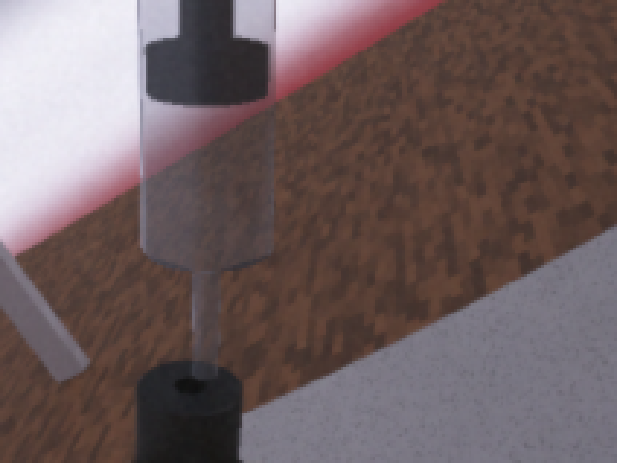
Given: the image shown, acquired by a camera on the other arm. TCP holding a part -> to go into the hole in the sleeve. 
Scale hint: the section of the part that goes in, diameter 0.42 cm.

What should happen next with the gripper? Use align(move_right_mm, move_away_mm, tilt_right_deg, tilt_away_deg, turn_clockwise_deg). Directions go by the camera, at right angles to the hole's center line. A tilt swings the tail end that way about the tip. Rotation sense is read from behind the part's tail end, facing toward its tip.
align(-2.2, -1.7, 2, -2, 0)
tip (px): (205, 374)
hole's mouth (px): (189, 385)
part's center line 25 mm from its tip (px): (207, 207)
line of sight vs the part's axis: 61°
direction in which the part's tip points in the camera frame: [0.03, 0.97, 0.26]
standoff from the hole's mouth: 0.9 mm
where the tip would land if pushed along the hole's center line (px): (205, 380)
